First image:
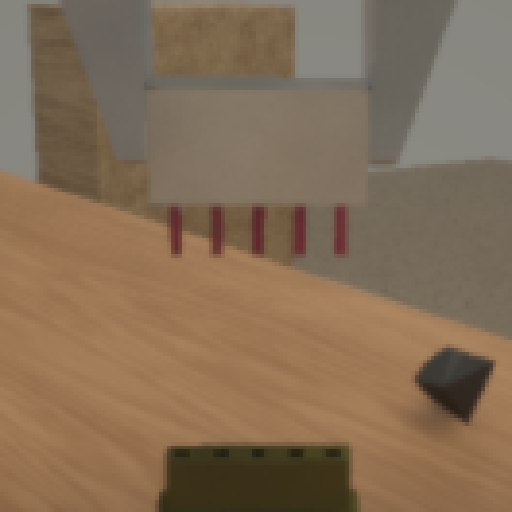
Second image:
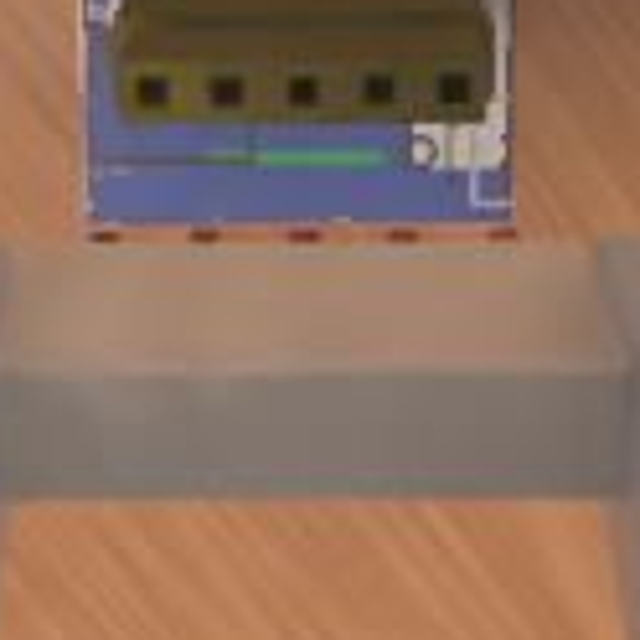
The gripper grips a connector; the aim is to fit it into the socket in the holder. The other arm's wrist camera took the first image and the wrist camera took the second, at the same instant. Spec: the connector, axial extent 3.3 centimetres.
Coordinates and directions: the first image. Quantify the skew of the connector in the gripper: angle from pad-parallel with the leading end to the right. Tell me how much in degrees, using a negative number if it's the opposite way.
0
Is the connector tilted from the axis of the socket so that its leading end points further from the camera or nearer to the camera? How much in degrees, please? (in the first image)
0°
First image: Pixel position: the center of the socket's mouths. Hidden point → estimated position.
(258, 451)
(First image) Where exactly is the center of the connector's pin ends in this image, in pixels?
(258, 253)
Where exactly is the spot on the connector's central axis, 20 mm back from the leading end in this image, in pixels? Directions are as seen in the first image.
(258, 153)
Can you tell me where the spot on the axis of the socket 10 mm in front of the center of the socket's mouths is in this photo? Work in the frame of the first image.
(258, 409)
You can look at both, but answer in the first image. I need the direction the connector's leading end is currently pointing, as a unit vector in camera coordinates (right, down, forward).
[-0.02, 0.90, 0.44]
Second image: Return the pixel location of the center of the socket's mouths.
(302, 91)
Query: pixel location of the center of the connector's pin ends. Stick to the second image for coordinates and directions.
(304, 244)
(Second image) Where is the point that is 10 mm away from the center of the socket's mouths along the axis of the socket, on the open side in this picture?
(302, 119)
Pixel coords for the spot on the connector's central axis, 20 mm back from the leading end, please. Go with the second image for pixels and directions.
(305, 347)
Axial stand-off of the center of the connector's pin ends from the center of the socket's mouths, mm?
44.5 mm
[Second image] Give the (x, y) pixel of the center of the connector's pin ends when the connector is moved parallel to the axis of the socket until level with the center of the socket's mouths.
(302, 92)
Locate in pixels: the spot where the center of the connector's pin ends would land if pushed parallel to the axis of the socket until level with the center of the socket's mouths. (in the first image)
(258, 451)
